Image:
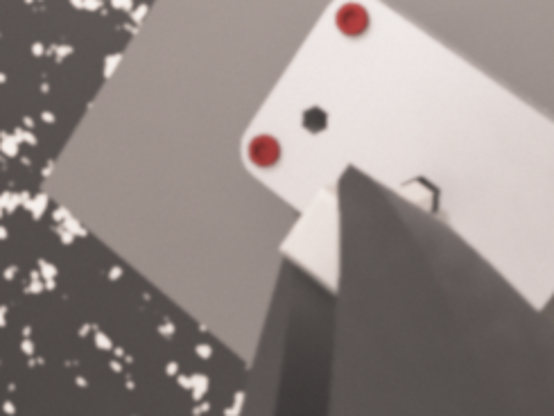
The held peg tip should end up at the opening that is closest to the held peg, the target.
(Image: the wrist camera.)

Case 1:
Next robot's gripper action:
It's lined up and straight, so guide it straight in.
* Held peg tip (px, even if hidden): (414, 201)
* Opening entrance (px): (419, 198)
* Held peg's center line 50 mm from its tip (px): (337, 240)
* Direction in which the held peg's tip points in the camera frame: [0.32, -0.02, 0.95]
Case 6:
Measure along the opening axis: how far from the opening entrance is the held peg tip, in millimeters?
Can't tell exactly when looking along the axis: about 1 to 21 mm. A side view would settle it.
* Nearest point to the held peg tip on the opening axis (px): (413, 201)
